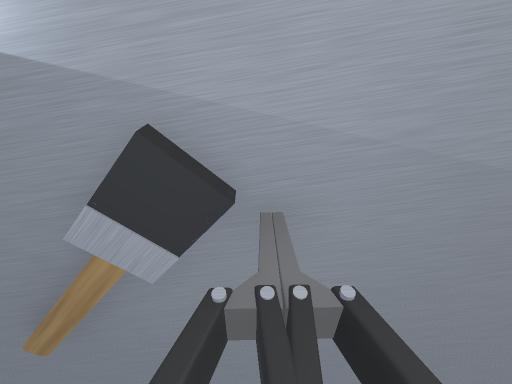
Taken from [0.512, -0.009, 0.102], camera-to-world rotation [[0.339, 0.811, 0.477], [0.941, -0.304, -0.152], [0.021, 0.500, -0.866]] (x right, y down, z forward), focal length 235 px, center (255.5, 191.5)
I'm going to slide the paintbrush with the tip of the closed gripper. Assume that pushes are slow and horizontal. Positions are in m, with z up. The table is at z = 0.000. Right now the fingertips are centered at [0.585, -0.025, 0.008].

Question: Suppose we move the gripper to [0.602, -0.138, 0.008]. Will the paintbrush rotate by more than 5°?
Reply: No

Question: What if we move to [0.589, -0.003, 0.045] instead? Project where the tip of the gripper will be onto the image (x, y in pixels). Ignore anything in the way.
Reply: [339, 280]

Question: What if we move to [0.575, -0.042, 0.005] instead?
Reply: [232, 217]

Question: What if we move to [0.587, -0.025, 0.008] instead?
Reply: [271, 229]
